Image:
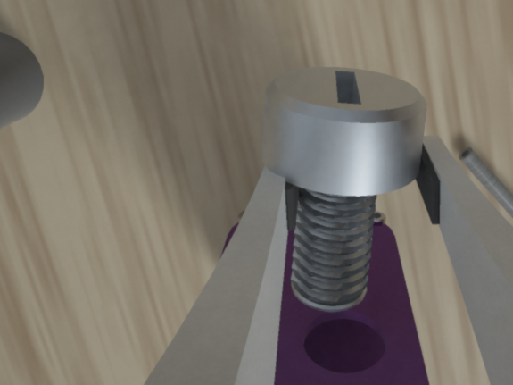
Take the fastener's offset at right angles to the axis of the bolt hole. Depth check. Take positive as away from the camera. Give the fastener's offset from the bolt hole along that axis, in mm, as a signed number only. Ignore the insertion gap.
+3.7

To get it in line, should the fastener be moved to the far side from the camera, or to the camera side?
To the camera side, 3.7 mm.

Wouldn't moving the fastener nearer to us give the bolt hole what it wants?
Yes

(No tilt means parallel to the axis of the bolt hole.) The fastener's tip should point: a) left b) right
b

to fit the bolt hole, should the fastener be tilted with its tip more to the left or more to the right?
right

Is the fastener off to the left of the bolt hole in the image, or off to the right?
It's off to the left.
